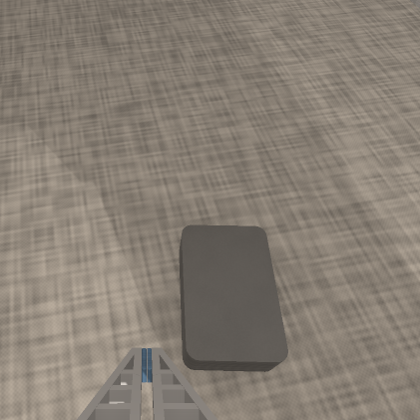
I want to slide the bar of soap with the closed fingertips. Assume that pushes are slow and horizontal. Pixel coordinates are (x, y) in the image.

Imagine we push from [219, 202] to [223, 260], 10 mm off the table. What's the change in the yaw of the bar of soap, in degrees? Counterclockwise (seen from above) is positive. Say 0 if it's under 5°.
0
